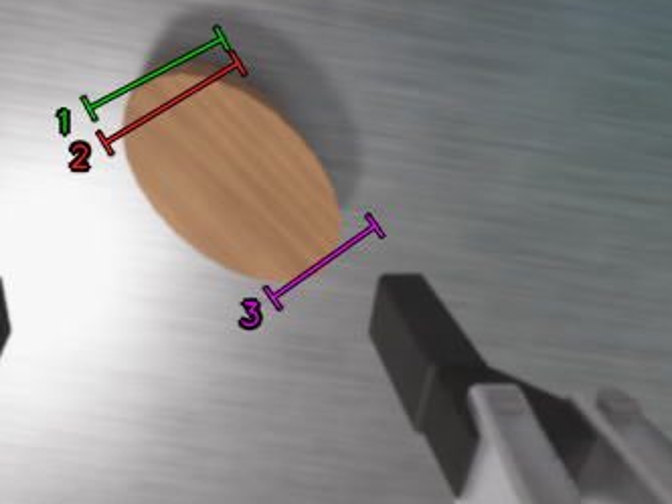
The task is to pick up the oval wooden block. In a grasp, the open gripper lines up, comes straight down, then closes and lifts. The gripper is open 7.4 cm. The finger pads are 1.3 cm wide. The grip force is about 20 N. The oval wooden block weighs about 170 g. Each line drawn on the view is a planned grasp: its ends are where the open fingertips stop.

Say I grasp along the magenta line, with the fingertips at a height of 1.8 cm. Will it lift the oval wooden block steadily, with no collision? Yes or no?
No
